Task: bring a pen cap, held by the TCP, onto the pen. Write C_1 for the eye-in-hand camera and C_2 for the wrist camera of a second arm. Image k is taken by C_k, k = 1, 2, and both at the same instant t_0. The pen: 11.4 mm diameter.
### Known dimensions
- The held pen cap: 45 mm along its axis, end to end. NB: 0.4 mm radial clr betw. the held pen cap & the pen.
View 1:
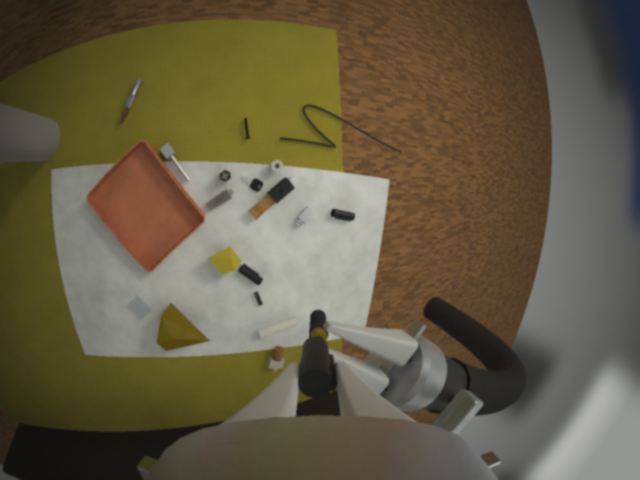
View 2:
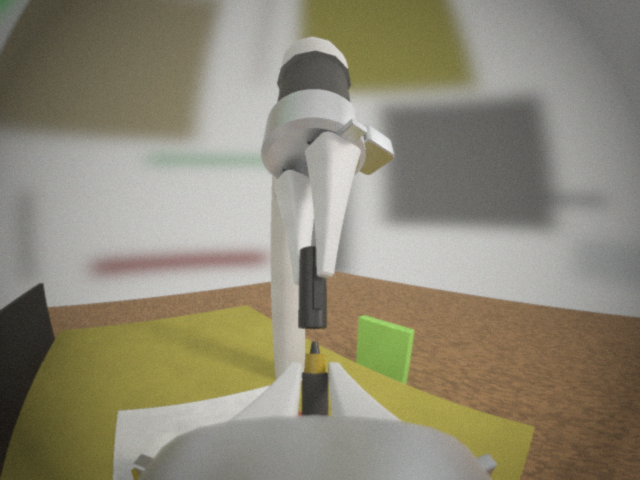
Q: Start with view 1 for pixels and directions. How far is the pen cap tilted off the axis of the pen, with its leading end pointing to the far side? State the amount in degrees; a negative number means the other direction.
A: 0
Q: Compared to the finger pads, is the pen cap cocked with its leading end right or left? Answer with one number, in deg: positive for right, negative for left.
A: 0
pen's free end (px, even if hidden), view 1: [318, 343]
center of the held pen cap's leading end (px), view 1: [315, 347]
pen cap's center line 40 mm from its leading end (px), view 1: [315, 378]
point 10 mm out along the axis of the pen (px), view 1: [319, 349]
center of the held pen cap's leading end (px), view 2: [312, 328]
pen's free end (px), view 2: [314, 341]
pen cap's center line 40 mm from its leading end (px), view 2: [312, 259]
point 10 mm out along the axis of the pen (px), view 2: [314, 323]
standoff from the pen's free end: 7 mm
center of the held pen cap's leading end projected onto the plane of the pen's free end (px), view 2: [312, 341]
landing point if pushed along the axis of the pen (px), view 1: [315, 343]
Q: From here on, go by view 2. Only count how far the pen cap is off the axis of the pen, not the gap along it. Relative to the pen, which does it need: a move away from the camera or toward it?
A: toward
